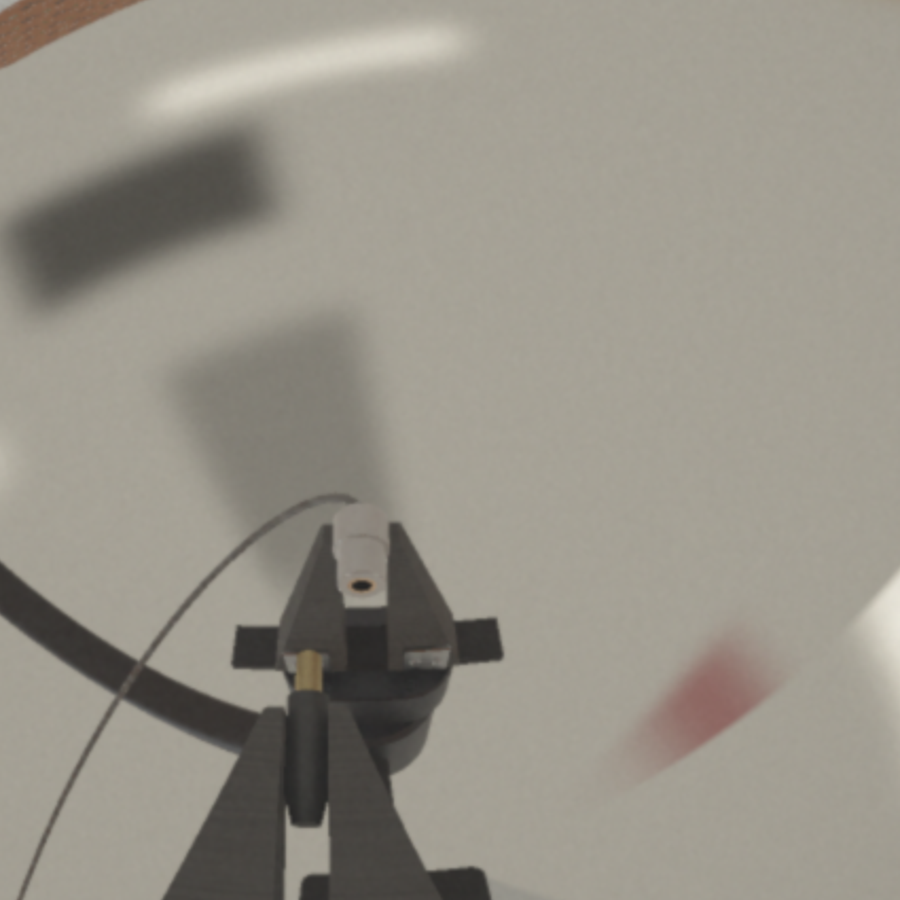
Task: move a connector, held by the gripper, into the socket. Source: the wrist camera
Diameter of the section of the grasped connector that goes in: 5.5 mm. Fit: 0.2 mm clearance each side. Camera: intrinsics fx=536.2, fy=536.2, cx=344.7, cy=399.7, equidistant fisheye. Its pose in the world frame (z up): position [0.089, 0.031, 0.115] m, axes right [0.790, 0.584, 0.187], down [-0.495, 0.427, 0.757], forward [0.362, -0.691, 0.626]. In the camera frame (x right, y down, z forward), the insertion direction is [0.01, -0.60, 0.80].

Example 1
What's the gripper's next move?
Swing the connector's back end 4° to the far side, pivoting on its tip. Move the connector 12.6 mm right and 16.2 mm to the far side. Then slide it straight in.
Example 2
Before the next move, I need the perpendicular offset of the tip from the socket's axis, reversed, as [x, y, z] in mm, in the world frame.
[6.7, 6.1, 18.4]
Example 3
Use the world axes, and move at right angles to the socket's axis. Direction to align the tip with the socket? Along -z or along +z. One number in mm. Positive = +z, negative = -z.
+18.4
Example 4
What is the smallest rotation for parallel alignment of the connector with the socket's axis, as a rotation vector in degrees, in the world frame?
[3, 2, 2]
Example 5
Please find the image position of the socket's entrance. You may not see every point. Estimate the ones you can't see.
(361, 585)
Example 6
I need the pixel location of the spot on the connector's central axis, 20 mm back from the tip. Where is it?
(307, 736)
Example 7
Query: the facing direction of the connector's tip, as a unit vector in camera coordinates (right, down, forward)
[-0.02, -0.54, 0.84]
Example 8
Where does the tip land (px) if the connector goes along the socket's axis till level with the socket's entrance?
(314, 549)
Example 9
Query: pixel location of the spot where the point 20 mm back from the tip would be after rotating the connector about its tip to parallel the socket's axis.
(305, 738)
